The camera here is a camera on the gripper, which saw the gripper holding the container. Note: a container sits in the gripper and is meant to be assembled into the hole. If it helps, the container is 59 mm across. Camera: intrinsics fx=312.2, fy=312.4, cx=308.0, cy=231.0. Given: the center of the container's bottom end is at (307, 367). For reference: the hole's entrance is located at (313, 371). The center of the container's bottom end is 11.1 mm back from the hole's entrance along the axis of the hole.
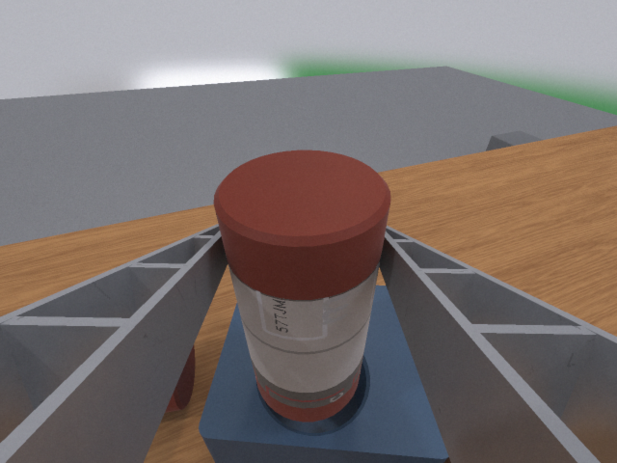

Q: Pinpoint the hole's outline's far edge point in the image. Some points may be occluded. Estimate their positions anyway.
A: (315, 326)
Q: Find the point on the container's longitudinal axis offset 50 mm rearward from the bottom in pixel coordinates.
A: (306, 313)
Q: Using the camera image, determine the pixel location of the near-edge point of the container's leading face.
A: (304, 419)
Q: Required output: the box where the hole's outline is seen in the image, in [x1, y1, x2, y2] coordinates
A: [259, 326, 366, 431]
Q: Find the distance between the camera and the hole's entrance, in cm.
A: 20.7 cm
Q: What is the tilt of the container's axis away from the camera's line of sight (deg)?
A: 28.0 deg
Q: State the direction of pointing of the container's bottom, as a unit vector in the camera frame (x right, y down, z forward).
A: [0.01, 0.78, 0.62]
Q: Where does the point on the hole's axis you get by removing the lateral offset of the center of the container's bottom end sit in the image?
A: (313, 362)
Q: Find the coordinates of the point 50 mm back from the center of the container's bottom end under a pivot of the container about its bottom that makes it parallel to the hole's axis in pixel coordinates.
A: (309, 313)
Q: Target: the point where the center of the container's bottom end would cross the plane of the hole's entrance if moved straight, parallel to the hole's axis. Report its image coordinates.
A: (307, 376)
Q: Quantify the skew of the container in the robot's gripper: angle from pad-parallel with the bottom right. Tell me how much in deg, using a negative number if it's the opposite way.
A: 2.0
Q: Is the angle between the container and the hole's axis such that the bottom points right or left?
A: right
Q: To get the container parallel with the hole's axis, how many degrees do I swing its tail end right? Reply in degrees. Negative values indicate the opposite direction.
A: 2.0
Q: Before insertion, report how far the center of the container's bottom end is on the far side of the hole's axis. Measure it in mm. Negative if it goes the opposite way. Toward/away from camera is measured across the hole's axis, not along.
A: -3.2
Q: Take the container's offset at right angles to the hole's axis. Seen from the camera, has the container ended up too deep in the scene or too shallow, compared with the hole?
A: Too shallow
